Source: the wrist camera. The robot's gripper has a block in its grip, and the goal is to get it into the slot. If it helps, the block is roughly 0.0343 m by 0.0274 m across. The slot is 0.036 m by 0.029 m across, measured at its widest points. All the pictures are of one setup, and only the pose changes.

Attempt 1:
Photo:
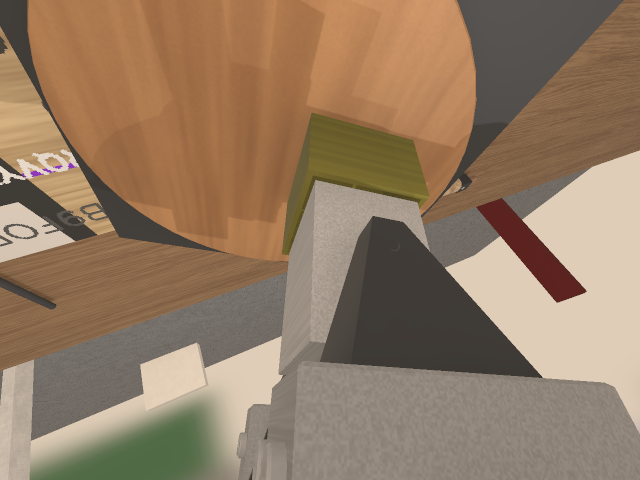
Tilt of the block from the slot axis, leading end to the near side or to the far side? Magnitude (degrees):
0.0°
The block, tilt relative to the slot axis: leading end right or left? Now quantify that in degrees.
0.0°
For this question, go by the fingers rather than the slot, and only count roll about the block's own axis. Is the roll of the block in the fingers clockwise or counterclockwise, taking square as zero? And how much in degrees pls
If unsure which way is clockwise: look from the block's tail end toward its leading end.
0.0°
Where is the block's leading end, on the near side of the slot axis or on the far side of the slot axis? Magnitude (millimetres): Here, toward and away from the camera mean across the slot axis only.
0.0 mm
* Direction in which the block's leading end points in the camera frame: [0.01, -0.82, 0.57]

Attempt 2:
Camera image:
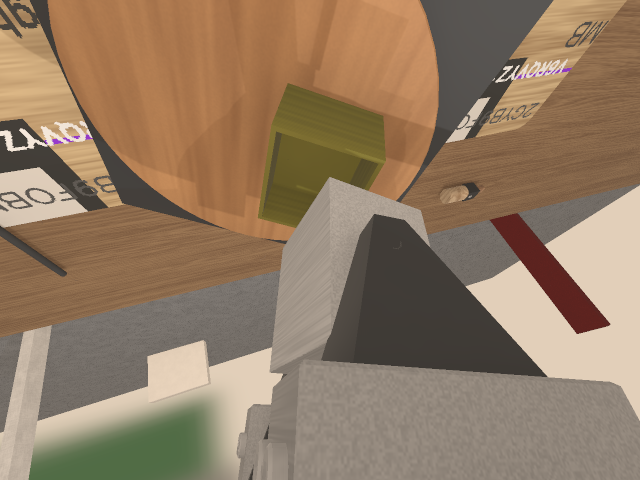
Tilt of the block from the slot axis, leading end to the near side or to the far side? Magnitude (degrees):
Near side, 1.7°
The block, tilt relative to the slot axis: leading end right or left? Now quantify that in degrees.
Left, 5.6°
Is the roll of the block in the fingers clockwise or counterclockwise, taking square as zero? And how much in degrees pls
Clockwise, 9.2°
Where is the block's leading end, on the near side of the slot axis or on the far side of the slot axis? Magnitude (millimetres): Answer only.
Far side, 1.7 mm
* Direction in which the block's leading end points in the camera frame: [0.01, -0.82, 0.57]

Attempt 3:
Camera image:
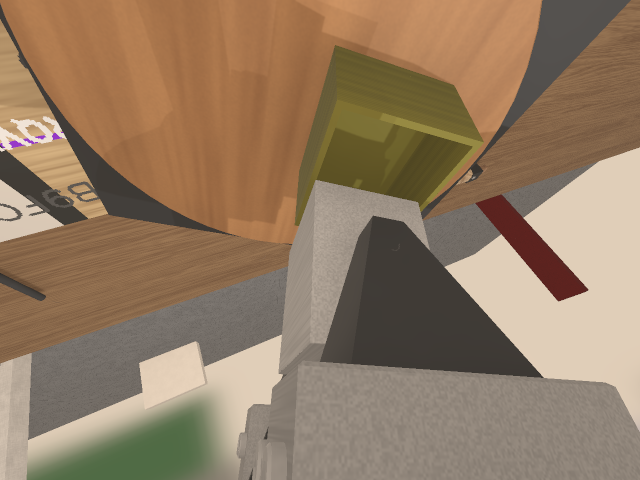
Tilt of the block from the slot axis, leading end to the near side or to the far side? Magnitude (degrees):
Near side, 0.4°
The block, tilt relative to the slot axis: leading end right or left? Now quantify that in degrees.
Right, 0.1°
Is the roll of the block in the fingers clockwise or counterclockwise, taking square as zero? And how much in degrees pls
0.0°
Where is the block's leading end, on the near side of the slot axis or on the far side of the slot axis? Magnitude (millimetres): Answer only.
Far side, 15.0 mm
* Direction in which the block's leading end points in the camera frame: [0.02, -0.83, 0.56]

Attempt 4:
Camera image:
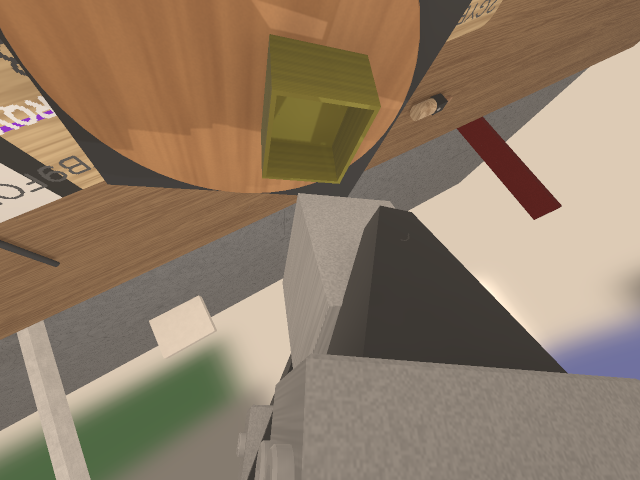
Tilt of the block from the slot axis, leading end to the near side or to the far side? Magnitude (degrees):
Far side, 26.8°
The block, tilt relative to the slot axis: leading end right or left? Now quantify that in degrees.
Left, 8.0°
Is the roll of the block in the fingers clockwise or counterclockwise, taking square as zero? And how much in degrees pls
Counterclockwise, 1.1°
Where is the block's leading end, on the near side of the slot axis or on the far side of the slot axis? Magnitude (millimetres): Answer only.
Far side, 6.8 mm
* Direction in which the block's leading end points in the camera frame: [-0.19, -0.62, 0.76]

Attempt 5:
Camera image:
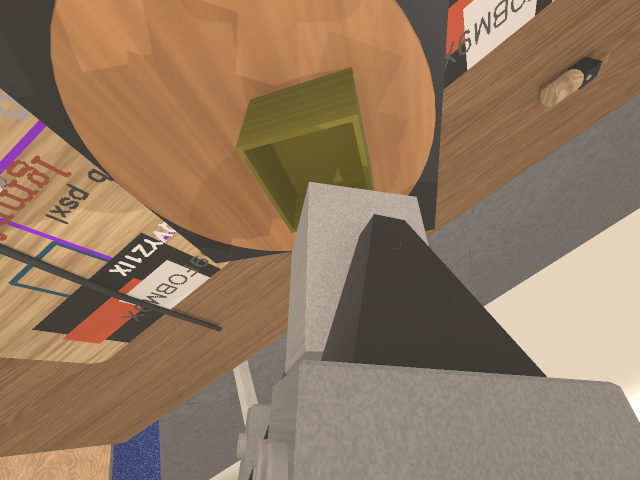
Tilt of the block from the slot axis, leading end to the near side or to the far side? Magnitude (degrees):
Near side, 3.1°
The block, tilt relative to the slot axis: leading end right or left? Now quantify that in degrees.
Left, 0.9°
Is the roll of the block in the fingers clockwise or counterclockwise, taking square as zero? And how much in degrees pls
Counterclockwise, 4.1°
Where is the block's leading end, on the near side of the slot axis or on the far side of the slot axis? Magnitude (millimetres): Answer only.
Far side, 6.1 mm
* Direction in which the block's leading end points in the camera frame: [0.00, -0.85, 0.52]

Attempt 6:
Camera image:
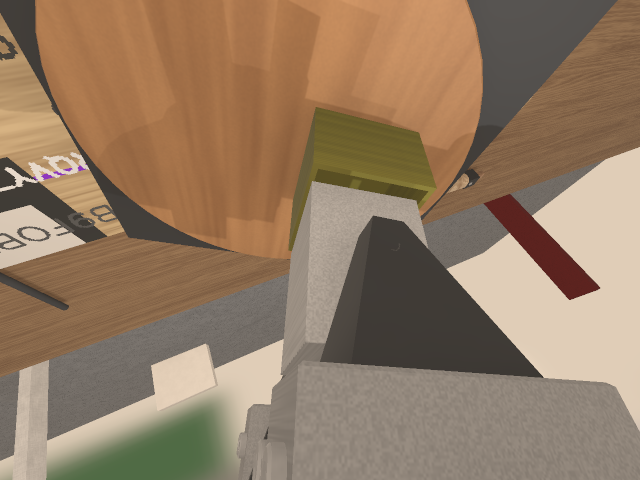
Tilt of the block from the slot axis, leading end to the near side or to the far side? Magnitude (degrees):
0.0°
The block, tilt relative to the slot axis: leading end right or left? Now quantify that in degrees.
0.0°
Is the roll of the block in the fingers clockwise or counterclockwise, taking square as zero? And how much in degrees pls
Counterclockwise, 2.3°
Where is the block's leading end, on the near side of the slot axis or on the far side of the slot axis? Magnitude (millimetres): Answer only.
Far side, 1.2 mm
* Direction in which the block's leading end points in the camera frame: [0.01, -0.82, 0.57]

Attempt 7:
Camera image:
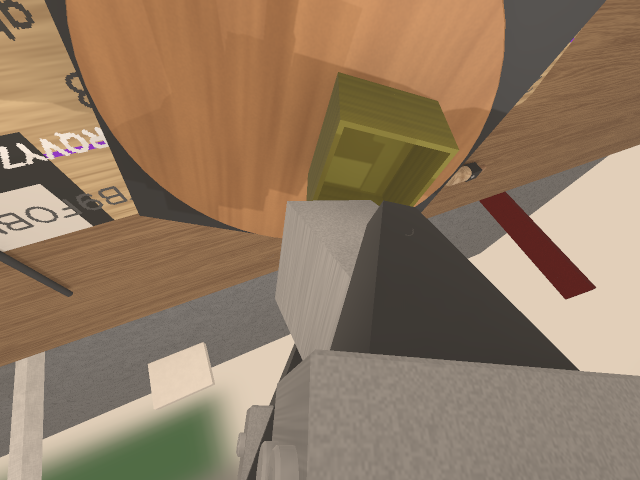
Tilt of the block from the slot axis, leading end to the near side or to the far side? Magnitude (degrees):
Far side, 17.9°
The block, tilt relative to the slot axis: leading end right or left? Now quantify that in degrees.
Left, 27.9°
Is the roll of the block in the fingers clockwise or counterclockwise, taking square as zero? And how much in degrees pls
Clockwise, 4.9°
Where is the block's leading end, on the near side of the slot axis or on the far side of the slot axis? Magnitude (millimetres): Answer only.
Far side, 12.5 mm
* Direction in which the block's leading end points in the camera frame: [-0.42, -0.51, 0.75]

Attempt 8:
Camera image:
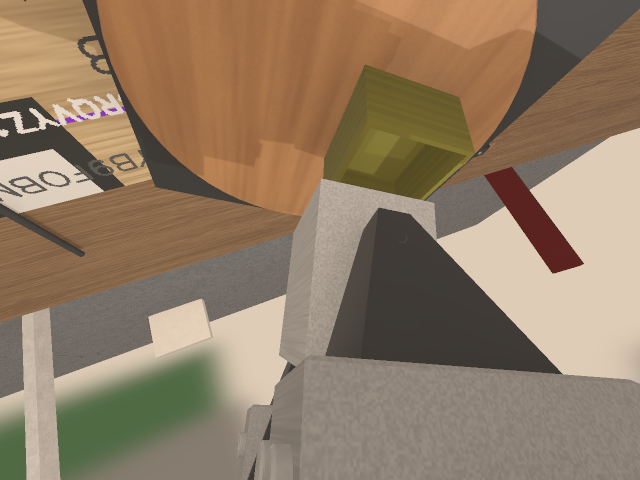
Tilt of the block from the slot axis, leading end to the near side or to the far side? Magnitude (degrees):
Near side, 7.1°
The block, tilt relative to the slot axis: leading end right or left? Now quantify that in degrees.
Right, 3.3°
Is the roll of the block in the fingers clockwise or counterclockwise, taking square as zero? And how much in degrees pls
0.0°
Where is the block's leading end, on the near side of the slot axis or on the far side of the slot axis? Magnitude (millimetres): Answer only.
Near side, 6.1 mm
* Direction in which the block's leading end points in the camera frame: [0.08, -0.94, 0.33]
